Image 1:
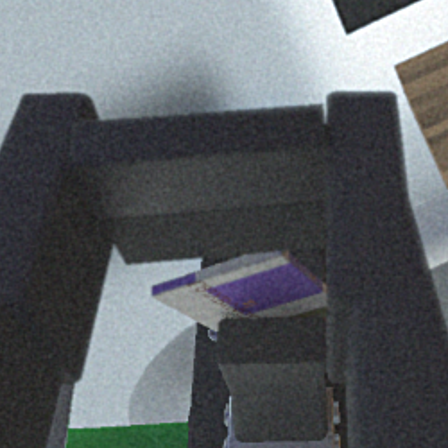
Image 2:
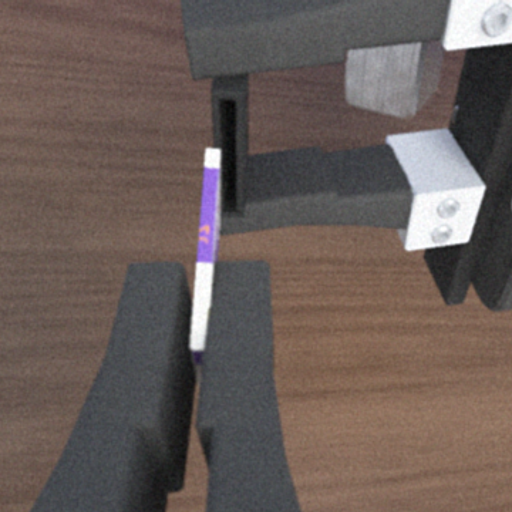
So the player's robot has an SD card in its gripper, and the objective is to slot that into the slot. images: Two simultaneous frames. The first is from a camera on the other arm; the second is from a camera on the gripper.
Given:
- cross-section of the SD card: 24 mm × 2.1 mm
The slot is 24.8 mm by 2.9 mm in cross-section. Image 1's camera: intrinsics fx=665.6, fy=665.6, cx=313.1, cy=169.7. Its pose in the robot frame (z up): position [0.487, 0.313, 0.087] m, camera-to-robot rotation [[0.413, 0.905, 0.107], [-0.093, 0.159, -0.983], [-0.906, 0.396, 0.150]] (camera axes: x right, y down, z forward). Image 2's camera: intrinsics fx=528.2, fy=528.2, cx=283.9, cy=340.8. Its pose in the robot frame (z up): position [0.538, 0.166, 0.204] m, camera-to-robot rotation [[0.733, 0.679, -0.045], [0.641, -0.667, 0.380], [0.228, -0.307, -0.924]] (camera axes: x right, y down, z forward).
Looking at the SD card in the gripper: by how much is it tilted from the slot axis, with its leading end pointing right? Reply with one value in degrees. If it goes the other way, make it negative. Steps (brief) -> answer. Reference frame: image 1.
Leading end at (213, 270)
20 mm back along its center line: (265, 305)
If it were straight, that would be at (227, 312)
The difference has a component of 38.5 px right
At about 5.37 px/mm, that's 38.5 / 5.37 = 7.2 mm
Its rear end leans asin(7.2 / 20) = 21° that way, so its leading end points left
=> -21
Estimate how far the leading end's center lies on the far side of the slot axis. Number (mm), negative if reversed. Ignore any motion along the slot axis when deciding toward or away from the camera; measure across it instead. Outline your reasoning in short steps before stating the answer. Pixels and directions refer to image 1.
Image 1: leading end at (213, 270), slot at (226, 238)
Image 2: leading end at (213, 192), slot at (229, 161)
Let g be the gap along the axis, d the offset away from image 1's camera, and s the offset to the right in image 1
s ≈ -3.1 mm
In image 1 it looks 4.6 mm out along the axis: 0.45 g - 0.89 d - 0.03 s = 4.6
In image 2 it looks -2.1 mm across the axis (right is positive): -0.99 d - 0.12 s = -2.1
Solving: g = 15.0 mm, d = 2.5 mm
=> +2.5
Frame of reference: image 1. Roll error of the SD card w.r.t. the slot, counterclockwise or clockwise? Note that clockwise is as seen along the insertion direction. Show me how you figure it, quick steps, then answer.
Across its leading end, its midline runs from (150, 291) to (280, 249)
Matched to the slot, that would run from (150, 286) to (281, 253)
So it's rolled about 4° clockwise
=> Clockwise
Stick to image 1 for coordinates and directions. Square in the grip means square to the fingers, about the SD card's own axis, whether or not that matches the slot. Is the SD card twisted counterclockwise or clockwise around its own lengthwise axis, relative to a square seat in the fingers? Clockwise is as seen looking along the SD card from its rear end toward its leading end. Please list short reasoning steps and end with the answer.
Across its leading end, its midline runs from (150, 291) to (280, 249)
Square in the fingers, that would run from (150, 282) to (281, 258)
So it's rolled about 8° clockwise
=> Clockwise
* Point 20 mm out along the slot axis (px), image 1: (238, 290)
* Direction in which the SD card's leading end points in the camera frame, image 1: [-0.36, -0.45, -0.82]
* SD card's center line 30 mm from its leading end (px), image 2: (201, 358)
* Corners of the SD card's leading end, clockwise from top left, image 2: (206, 147), (220, 148), (219, 226), (208, 225)
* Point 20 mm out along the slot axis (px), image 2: (222, 227)
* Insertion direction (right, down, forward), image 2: [-0.01, -0.78, 0.62]
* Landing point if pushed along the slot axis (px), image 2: (219, 144)
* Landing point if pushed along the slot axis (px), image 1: (201, 230)
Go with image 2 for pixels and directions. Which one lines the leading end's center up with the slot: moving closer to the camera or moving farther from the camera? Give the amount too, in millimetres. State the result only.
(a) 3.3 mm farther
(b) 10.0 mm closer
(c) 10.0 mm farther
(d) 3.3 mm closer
a
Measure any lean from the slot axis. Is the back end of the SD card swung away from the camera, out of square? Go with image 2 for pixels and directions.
Yes
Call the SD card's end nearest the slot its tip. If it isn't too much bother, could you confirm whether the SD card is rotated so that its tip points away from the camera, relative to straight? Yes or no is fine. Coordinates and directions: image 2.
No
